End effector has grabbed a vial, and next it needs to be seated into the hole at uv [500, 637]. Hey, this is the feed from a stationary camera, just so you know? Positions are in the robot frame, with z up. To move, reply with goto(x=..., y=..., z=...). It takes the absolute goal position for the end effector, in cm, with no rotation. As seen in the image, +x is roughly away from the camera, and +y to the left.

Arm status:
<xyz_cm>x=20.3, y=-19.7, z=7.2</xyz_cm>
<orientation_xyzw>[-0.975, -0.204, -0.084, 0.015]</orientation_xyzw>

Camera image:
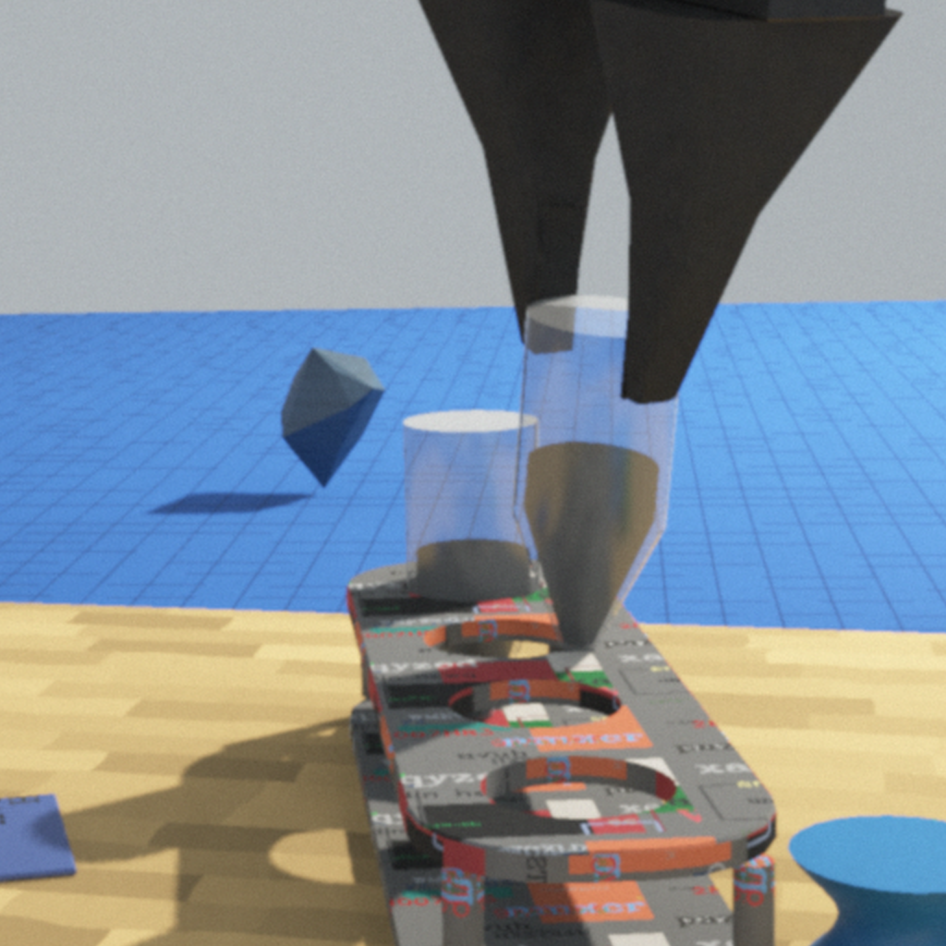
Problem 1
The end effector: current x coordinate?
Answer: 20.3 cm
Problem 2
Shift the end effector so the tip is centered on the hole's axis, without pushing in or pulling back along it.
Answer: goto(x=21.1, y=-18.6, z=7.2)
